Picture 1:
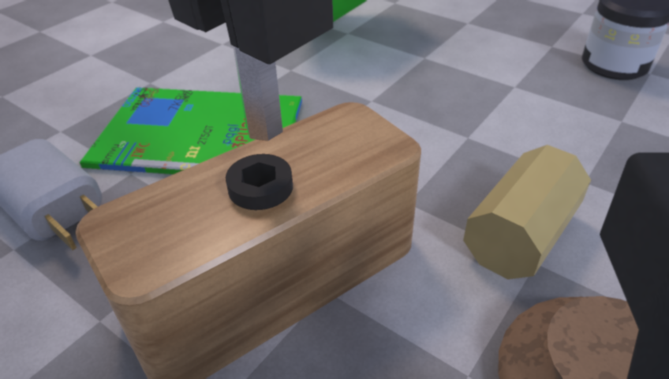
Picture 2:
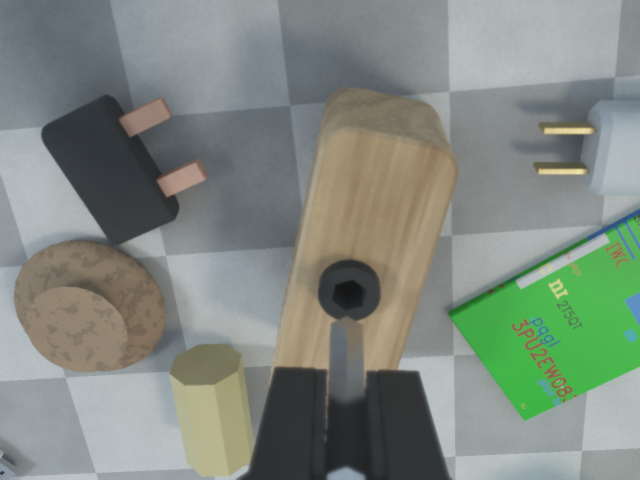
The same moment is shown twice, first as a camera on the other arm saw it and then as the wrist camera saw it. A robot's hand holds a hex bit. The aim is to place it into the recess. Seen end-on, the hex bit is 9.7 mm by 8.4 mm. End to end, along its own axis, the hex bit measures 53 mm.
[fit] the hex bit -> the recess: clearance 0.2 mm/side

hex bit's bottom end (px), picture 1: (264, 131)
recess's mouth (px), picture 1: (258, 174)
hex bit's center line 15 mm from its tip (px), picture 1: (257, 79)
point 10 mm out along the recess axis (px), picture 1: (254, 144)
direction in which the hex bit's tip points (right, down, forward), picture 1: [0.02, 0.74, 0.67]
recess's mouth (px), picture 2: (349, 295)
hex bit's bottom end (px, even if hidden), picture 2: (346, 330)
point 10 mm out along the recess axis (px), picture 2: (349, 314)
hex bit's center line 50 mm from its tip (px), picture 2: (345, 471)
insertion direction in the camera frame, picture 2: [0.04, -0.45, 0.89]
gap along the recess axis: 12.4 mm
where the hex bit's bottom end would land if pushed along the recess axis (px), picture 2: (346, 305)
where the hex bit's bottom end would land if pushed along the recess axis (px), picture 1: (269, 169)
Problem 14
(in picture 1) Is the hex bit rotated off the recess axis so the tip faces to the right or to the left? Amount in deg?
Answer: 0°
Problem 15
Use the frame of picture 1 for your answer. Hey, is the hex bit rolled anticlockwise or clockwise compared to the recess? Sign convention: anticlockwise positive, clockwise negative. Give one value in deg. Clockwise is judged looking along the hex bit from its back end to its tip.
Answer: +11
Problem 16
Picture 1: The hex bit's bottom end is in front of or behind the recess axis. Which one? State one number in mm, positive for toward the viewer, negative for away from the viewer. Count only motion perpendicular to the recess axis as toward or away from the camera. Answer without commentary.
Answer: -1.4
